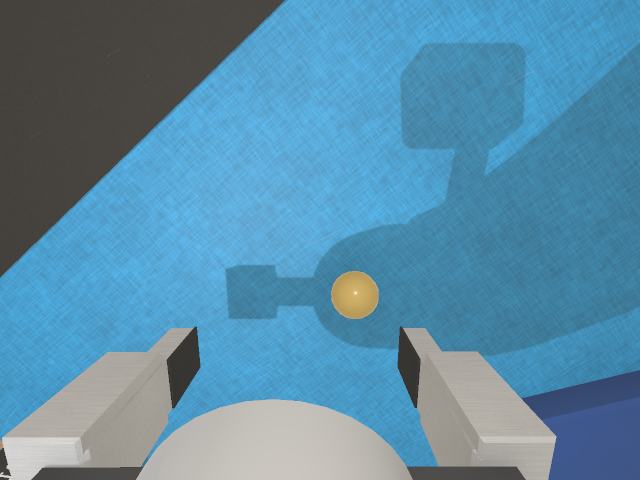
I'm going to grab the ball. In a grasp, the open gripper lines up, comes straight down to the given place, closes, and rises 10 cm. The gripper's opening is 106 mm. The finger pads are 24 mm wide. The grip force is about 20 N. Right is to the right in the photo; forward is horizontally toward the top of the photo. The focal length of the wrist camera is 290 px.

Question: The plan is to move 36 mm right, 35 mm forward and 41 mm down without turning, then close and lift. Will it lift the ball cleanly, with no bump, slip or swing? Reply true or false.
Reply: false

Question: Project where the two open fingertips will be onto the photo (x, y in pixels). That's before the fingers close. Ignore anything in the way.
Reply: (276, 262) and (439, 262)

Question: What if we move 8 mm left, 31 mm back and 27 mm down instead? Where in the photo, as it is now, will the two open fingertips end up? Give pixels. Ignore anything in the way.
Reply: (207, 366) and (371, 366)

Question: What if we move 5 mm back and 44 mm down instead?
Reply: (226, 317) and (381, 317)

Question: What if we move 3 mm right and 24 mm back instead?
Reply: (207, 386) and (401, 386)
